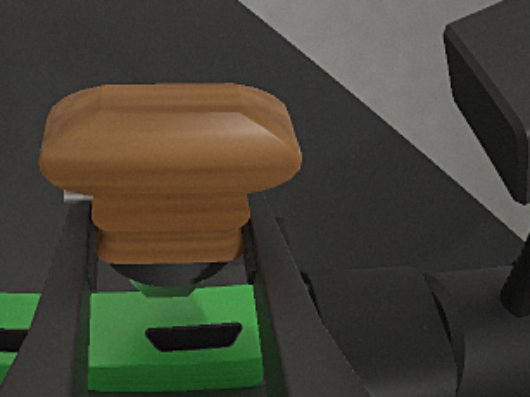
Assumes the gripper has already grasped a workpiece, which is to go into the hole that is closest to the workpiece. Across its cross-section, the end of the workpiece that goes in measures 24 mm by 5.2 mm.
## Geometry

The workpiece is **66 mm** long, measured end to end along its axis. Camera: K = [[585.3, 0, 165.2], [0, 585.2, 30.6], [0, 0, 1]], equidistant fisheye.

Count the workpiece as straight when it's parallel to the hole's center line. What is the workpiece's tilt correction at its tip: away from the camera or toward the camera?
The tip needs 2° away from the camera.
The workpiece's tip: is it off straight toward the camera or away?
Toward, by 2°.
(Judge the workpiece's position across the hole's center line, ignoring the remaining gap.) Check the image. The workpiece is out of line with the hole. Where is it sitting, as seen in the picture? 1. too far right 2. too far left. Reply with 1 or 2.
2
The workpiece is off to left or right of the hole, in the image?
Left
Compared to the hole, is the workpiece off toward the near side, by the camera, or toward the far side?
Toward the far side, 9.4 mm.
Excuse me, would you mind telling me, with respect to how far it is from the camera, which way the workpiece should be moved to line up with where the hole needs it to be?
Nearer the camera
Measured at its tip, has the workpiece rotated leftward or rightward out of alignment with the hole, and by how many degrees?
Leftward, 4°
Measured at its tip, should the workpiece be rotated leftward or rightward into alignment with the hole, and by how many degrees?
Rightward, 4°
